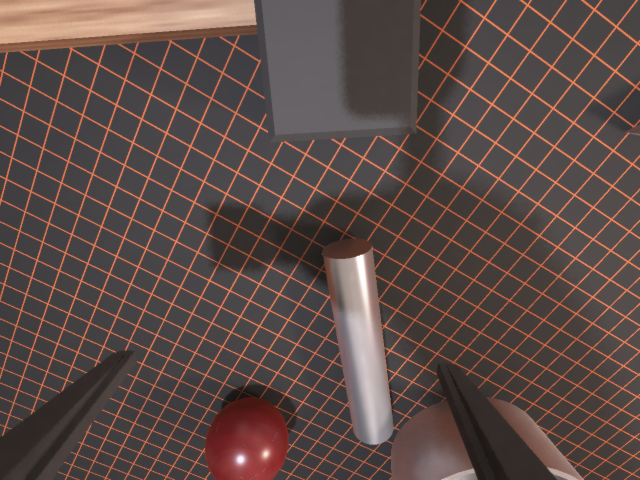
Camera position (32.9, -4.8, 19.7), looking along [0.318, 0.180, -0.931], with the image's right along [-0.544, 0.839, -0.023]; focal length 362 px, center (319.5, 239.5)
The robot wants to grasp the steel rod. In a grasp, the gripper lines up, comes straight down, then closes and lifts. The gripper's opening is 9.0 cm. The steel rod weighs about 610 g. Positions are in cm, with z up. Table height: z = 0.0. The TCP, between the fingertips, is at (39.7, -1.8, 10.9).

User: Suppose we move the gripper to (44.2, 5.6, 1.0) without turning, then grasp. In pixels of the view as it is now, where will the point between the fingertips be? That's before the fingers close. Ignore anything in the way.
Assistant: (367, 354)

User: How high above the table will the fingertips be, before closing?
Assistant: 1.0 cm

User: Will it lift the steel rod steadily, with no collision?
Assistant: Yes.

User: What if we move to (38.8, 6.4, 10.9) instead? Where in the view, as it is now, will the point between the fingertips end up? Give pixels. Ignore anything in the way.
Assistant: (511, 455)

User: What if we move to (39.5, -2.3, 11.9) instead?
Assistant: (271, 372)

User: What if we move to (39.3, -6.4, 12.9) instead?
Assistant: (110, 314)
